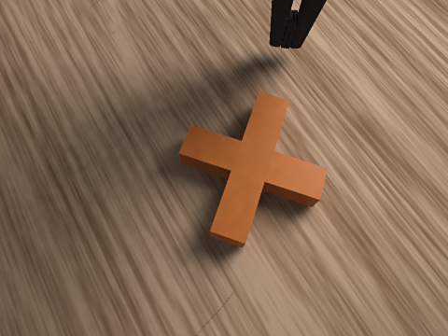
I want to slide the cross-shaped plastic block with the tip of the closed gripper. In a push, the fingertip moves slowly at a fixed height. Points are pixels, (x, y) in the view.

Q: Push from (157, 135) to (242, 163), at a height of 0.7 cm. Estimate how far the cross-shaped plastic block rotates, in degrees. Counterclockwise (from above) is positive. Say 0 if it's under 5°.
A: 0

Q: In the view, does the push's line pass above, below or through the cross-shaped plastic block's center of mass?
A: Through it

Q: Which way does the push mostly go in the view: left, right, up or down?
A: right
